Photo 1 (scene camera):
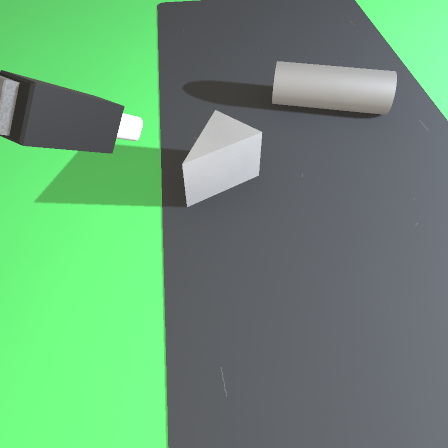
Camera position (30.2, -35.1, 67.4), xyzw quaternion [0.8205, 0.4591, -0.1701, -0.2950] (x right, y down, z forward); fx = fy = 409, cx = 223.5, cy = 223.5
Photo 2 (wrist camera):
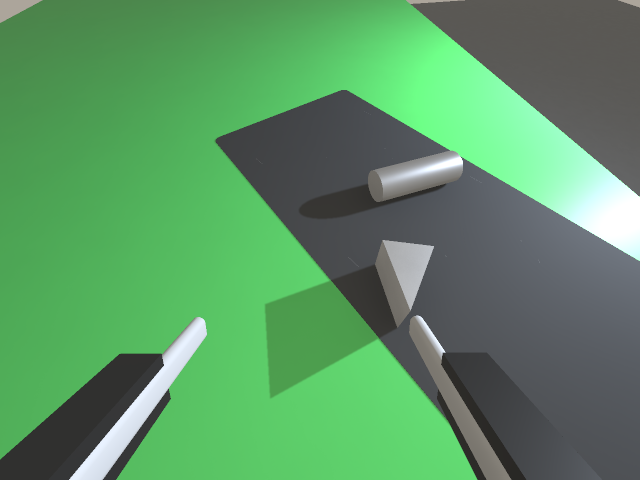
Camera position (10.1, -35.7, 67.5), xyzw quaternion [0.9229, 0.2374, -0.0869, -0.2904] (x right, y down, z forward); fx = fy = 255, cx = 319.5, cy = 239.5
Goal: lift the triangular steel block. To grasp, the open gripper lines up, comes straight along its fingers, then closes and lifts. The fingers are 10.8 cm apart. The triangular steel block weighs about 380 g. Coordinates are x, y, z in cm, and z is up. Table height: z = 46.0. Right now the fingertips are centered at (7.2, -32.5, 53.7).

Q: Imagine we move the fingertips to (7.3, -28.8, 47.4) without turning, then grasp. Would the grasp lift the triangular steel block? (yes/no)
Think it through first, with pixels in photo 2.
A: Open fingertips: (270, 309) and (404, 308)
Their height above the table: 1.4 cm
Way in: a finger hits the triangular steel block at (407, 308).
Answer: no
